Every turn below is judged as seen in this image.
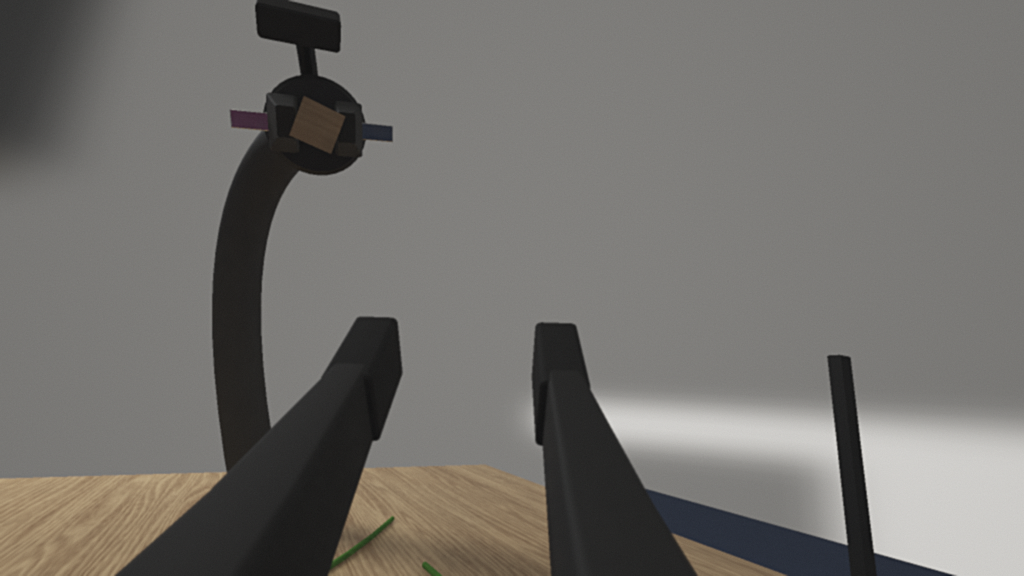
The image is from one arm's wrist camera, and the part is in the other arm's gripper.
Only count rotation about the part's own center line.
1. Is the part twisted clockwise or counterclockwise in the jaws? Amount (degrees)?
Clockwise, 21°
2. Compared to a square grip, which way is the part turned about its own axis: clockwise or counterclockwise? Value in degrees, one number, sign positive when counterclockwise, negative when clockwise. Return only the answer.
-21
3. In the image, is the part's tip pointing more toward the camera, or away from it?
Toward
